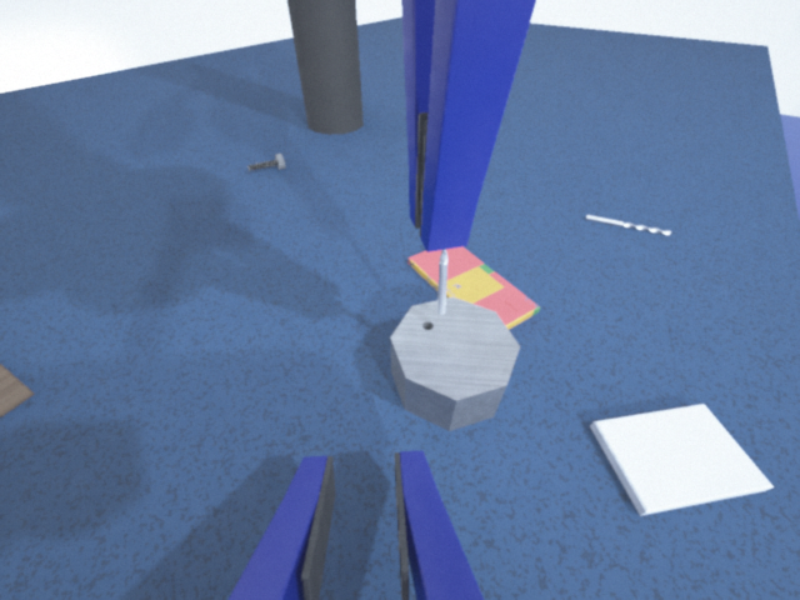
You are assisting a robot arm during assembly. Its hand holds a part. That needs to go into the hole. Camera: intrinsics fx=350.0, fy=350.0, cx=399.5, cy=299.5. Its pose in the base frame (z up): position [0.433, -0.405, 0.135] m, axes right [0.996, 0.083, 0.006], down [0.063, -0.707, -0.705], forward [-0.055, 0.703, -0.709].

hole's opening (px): [427, 325]
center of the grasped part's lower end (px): [441, 312]
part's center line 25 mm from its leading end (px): [443, 258]
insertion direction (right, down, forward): [-0.01, 0.70, 0.71]
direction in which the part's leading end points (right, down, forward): [0.04, 0.81, 0.58]
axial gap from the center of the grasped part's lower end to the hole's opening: 7.1 mm
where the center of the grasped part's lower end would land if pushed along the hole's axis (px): [439, 324]
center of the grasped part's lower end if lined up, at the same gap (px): [429, 314]
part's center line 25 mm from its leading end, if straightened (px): [447, 264]
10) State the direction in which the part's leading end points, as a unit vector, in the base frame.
[0.06, -0.16, -0.99]
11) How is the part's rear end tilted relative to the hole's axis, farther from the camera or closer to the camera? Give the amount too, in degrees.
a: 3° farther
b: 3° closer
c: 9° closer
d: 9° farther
d
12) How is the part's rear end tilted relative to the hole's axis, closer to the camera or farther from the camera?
farther
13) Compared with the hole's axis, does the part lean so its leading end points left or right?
right
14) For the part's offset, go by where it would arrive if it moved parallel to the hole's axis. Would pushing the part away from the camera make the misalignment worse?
Yes
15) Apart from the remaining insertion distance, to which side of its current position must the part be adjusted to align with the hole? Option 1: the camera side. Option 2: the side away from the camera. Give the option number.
1
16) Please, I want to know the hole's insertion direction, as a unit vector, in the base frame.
[0.00, 0.00, -1.00]
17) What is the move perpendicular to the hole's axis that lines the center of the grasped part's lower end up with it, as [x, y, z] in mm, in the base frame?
[-5.0, -1.2, 0.0]
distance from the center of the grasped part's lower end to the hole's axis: 5.1 mm
